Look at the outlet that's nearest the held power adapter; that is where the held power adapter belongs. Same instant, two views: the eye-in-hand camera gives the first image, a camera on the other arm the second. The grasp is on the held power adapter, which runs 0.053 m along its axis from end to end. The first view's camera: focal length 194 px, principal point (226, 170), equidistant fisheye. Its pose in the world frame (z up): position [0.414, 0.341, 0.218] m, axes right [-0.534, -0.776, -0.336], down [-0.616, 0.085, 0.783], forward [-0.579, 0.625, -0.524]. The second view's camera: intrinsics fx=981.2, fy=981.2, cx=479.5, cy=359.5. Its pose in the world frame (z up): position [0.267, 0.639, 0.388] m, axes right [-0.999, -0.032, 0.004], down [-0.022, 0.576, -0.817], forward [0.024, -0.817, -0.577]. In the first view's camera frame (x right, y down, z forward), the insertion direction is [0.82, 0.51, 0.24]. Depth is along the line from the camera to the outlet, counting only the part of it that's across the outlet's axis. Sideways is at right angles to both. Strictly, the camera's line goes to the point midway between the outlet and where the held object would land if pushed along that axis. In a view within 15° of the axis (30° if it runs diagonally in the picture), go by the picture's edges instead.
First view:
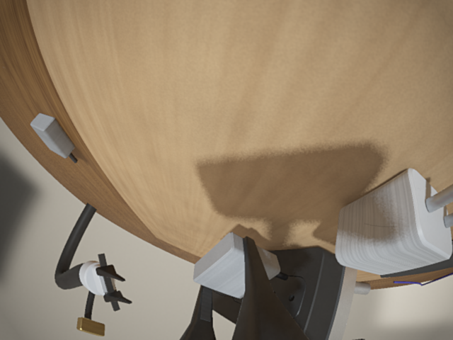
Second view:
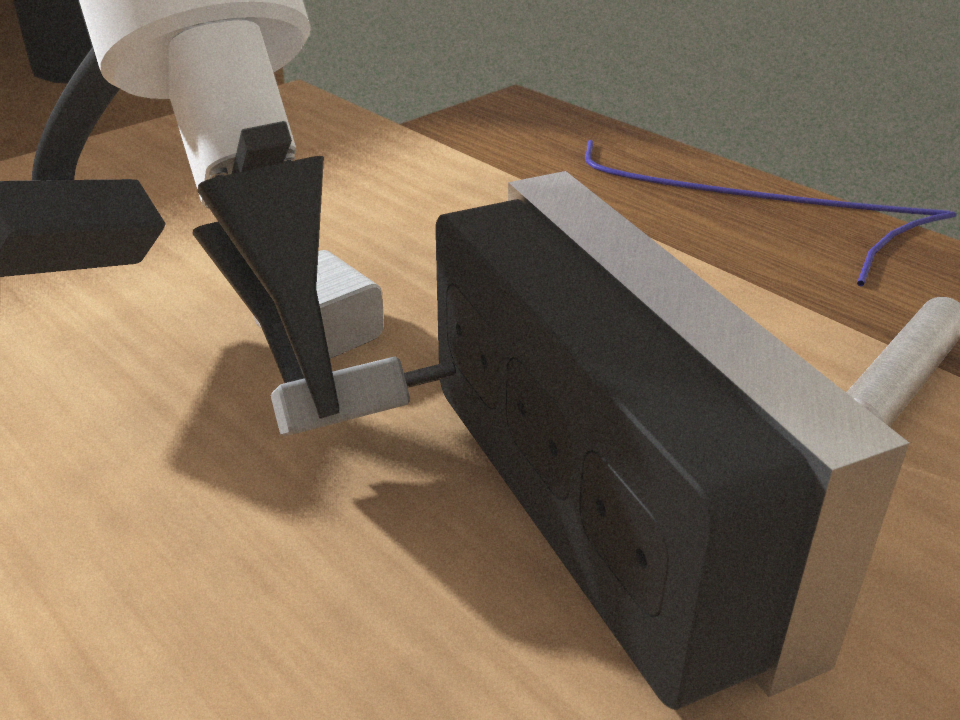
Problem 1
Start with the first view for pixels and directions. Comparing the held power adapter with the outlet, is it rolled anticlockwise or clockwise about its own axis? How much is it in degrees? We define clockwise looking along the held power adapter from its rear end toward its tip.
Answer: anticlockwise, 39 degrees
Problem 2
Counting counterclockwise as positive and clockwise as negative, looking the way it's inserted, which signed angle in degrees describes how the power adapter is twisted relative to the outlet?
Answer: 39°
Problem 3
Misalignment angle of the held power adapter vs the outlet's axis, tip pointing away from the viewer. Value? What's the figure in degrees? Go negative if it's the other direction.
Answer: 3
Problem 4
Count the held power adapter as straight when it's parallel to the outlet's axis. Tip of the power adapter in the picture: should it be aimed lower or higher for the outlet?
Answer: higher
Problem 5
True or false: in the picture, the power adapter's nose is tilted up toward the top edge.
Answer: False
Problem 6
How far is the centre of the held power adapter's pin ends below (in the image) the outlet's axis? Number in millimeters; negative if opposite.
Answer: -6.6
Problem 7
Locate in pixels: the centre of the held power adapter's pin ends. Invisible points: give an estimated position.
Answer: (275, 284)
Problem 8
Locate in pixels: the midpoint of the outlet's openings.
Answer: (281, 296)
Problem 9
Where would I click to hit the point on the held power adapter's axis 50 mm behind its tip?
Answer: (214, 259)
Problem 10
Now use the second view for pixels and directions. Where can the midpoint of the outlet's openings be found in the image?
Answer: (471, 346)
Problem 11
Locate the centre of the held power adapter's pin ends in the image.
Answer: (446, 370)
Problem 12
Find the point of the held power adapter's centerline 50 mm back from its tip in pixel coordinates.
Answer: (288, 410)
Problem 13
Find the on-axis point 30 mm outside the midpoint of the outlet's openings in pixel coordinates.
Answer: (380, 369)
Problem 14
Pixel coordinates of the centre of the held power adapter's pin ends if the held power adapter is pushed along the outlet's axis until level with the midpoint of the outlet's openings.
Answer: (471, 363)
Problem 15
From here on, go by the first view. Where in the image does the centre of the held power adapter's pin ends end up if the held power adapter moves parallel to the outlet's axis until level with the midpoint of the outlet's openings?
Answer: (284, 287)
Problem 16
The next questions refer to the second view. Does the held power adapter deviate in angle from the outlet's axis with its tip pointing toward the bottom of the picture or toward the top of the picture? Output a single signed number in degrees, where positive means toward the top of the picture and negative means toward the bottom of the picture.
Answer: -1
